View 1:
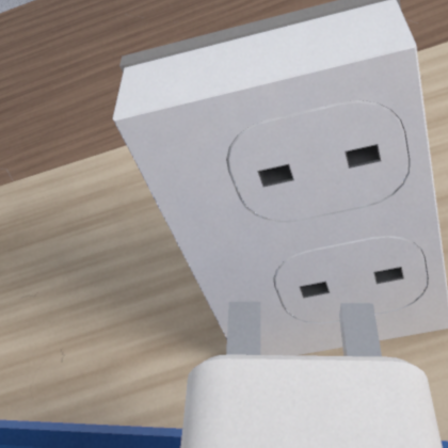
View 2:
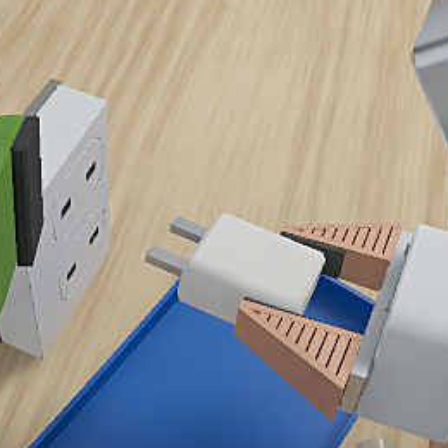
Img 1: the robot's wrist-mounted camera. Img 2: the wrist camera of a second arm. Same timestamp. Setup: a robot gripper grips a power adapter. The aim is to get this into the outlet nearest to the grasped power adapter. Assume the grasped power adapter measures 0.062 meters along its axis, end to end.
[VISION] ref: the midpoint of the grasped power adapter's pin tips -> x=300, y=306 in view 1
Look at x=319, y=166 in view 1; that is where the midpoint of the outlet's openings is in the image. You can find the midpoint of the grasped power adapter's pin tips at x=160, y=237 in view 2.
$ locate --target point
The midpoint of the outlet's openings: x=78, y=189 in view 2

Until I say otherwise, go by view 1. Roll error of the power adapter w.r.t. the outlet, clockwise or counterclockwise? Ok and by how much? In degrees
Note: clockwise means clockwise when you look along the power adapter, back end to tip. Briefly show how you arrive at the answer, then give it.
Across its tip, its midline runs from x=229, y=305 to x=371, y=307
Matched to the outlet, that would run from x=232, y=317 to x=371, y=295
So it's rolled about 16° clockwise
Final answer: 16° clockwise
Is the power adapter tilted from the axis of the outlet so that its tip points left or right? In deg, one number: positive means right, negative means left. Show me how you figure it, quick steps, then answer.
Tip at x=300, y=306
20 mm back along its center line: x=305, y=402
If it were straight, that would be at x=310, y=401
The difference has a component of 4.8 px left
At about 5.73 px/mm, that's 4.8 / 5.73 = 0.8 mm
Its back end leans asin(0.8 / 20) = 2° that way, so its tip points right
Final answer: 2
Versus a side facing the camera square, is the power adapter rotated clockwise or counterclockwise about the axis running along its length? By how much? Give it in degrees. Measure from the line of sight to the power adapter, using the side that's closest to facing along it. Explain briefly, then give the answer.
Across its tip, its midline runs from x=229, y=305 to x=371, y=307
Square to the camera, that would run from x=229, y=309 to x=372, y=304
So it's rolled about 5° clockwise
Final answer: 5° clockwise
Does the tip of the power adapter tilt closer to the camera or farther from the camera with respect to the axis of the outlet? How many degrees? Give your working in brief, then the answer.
If it were straight, the power adapter would be seen about 54° from end-on
It's seen about 54° from end-on
Its back end leans 54 - 54 = 0°
Final answer: 0°
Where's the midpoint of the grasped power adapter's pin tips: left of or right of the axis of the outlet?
left
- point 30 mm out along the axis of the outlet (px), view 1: x=334, y=259
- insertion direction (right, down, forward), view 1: [-0.02, -0.63, 0.78]
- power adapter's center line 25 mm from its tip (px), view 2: x=218, y=262
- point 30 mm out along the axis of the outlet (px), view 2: x=144, y=215
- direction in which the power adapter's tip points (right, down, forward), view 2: [-0.88, -0.36, 0.30]
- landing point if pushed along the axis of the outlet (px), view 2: x=69, y=201
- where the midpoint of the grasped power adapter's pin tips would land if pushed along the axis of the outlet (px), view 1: x=285, y=169
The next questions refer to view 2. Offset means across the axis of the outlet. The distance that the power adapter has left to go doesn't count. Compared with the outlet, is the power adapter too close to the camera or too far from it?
Too close
